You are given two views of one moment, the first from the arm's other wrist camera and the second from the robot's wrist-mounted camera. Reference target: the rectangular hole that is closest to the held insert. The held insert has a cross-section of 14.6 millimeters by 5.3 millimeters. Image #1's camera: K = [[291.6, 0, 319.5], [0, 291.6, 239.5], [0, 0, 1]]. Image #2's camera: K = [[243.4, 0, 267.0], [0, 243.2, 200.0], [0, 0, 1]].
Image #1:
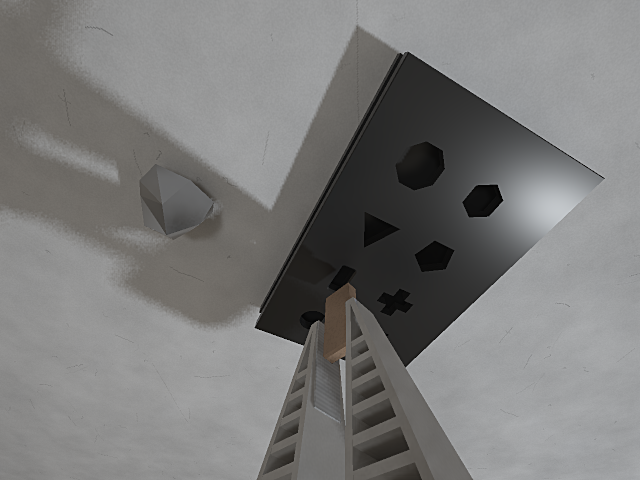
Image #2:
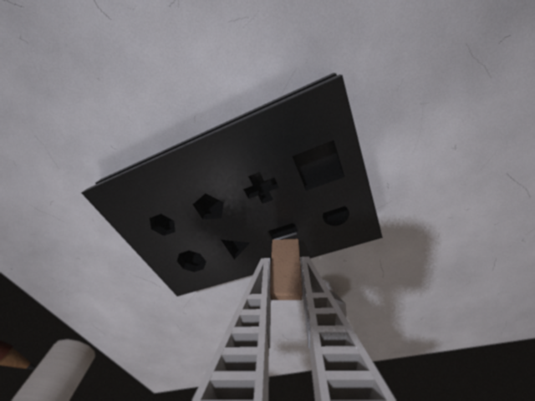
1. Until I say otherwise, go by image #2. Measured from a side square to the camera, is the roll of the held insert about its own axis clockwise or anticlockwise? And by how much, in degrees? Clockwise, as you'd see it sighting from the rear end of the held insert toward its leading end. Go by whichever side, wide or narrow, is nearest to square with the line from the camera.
Anticlockwise, 1°
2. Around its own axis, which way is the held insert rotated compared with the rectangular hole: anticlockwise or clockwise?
Clockwise
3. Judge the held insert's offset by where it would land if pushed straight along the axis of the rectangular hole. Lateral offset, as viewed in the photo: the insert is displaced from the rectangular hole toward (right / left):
Right
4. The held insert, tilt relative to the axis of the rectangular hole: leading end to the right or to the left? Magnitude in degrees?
Right, 1°
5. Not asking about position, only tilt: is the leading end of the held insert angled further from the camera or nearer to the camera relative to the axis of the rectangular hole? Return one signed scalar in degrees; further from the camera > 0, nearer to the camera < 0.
-3
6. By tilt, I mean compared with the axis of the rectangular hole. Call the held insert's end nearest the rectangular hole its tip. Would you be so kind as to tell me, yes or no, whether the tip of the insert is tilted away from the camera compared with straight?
No
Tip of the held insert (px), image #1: (340, 292)
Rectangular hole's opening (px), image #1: (341, 280)
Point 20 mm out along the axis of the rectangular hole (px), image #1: (343, 307)
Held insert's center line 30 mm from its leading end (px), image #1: (341, 340)
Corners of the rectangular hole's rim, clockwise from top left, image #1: (343, 265), (356, 271), (339, 293), (327, 288)
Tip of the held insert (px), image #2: (285, 241)
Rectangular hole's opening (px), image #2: (283, 232)
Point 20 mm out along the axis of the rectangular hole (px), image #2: (283, 255)
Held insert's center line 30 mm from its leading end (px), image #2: (286, 286)
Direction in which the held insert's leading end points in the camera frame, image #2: [0.05, -0.56, 0.83]
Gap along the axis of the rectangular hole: 8.9 mm
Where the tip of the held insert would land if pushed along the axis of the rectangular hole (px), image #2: (284, 232)
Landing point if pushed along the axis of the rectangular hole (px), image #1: (339, 281)
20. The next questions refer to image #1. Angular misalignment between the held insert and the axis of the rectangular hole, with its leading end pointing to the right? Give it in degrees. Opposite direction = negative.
1
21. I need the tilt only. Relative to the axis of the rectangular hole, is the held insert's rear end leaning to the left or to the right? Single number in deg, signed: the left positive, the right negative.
1
